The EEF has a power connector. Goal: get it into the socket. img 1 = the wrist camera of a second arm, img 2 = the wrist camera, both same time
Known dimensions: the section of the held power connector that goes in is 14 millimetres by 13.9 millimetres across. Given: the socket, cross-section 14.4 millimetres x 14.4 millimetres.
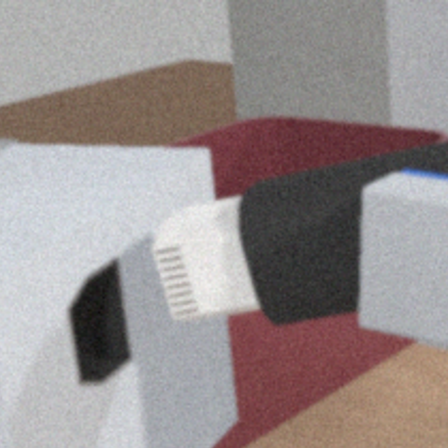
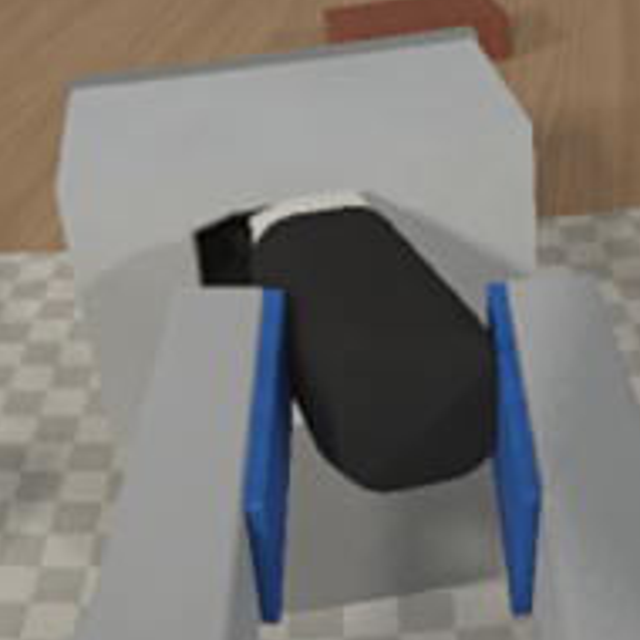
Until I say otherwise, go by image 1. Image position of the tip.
[178, 270]
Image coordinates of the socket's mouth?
[99, 327]
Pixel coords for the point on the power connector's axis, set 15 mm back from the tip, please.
[281, 250]
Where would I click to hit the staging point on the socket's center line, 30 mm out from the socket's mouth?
[308, 341]
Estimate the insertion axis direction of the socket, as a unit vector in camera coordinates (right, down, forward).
[-0.96, -0.09, 0.27]
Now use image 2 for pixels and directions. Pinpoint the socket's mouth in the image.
[249, 256]
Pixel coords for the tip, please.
[306, 245]
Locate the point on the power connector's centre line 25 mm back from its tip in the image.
[350, 313]
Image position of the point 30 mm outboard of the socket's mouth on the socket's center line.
[269, 383]
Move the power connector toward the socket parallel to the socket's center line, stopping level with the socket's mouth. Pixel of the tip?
[298, 212]
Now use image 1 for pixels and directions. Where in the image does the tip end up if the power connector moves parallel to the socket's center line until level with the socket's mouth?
[119, 267]
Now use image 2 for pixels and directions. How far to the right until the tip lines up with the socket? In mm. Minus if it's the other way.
-7.8
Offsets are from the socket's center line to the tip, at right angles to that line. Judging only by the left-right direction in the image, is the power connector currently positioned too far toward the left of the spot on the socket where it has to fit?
No
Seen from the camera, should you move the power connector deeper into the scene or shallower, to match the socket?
Deeper
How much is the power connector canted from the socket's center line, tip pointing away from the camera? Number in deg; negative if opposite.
11
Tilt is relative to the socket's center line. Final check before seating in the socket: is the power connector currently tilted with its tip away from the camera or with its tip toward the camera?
It is tilted with its tip 11° away from the camera.
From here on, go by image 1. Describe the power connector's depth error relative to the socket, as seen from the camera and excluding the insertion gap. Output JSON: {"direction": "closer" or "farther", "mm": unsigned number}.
{"direction": "farther", "mm": 5.0}
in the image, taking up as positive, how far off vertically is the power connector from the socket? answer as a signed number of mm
+8.3 mm
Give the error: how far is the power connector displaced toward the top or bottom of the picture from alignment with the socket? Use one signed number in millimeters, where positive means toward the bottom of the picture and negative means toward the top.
-8.3 mm
